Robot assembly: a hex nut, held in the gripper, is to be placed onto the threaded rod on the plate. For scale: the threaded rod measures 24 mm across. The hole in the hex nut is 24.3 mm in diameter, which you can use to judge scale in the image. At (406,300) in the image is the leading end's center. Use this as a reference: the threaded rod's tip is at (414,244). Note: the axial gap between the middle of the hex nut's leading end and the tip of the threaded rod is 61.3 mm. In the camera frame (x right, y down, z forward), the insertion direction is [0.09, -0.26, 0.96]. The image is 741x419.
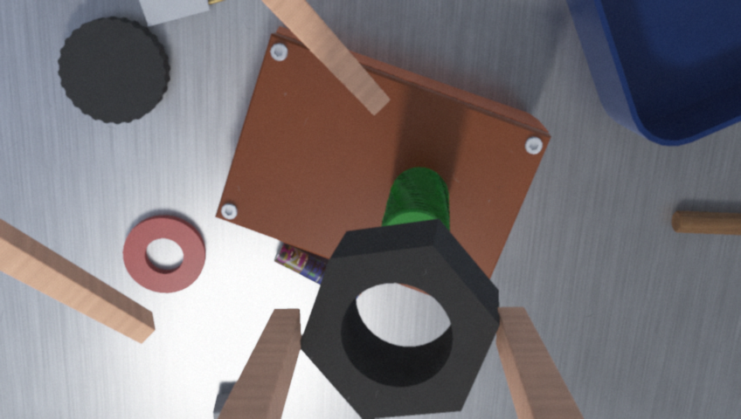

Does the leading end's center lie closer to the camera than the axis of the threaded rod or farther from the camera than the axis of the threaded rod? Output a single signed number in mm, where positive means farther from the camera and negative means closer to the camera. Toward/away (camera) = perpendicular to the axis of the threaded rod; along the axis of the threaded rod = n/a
-6
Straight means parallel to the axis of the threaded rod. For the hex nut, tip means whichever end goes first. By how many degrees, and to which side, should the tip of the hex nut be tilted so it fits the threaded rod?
4° to the left
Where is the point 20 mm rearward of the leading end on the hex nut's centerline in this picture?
(396,335)
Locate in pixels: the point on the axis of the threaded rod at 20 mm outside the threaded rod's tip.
(411,265)
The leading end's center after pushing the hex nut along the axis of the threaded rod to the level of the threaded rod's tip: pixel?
(414,227)
